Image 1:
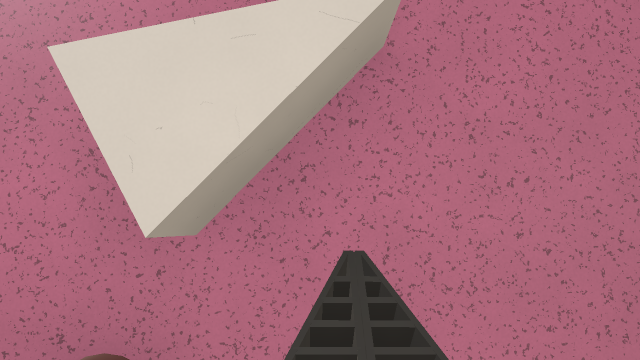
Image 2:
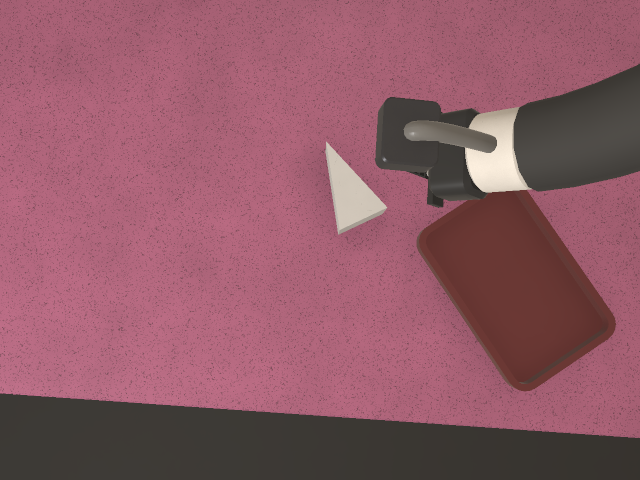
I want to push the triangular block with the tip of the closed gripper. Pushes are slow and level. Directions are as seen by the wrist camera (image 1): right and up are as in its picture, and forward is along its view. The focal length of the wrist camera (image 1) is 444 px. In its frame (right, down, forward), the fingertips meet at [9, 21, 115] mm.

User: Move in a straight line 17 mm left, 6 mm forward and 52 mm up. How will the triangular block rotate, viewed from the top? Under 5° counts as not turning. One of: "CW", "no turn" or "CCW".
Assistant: CCW
